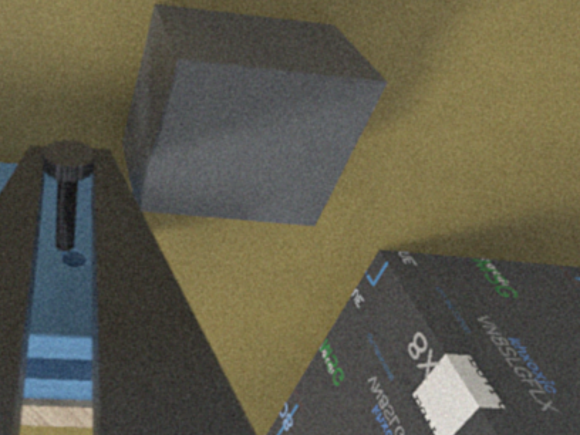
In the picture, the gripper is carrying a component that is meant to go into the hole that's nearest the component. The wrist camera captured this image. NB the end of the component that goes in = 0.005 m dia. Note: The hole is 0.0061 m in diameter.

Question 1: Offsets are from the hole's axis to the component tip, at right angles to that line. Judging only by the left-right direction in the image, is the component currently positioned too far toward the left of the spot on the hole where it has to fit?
Yes
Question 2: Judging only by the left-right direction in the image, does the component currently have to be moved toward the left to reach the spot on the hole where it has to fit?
No
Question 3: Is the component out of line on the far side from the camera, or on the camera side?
On the camera side, 4.2 mm.
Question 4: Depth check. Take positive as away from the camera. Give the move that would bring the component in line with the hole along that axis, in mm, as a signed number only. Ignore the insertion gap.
+4.2
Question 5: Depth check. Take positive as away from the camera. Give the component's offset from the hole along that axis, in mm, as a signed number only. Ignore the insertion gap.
-4.2
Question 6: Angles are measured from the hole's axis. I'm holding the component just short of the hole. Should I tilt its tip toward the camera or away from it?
Away from the camera.
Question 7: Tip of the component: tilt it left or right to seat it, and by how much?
Left by 4°
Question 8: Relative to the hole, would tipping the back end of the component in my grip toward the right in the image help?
Yes
